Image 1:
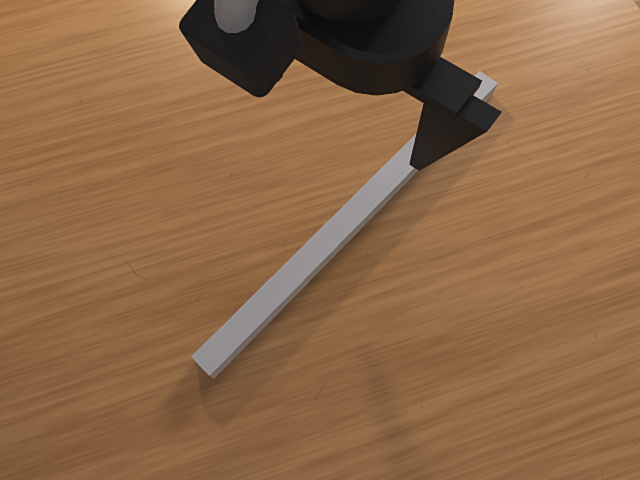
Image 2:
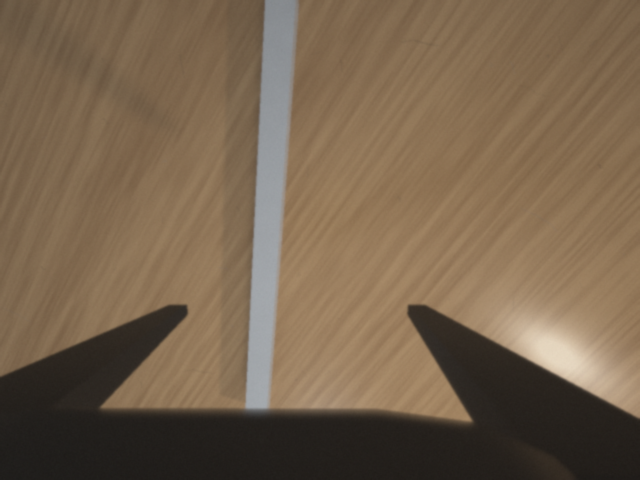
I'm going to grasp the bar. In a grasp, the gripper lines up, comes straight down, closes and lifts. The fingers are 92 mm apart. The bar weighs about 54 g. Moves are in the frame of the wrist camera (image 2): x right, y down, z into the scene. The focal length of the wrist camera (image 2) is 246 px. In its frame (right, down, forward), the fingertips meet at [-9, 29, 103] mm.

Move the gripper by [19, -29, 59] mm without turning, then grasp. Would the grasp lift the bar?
No.

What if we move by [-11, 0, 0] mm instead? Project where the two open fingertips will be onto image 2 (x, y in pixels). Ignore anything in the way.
[161, 308] and [381, 309]

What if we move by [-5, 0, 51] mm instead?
[224, 286] and [370, 286]
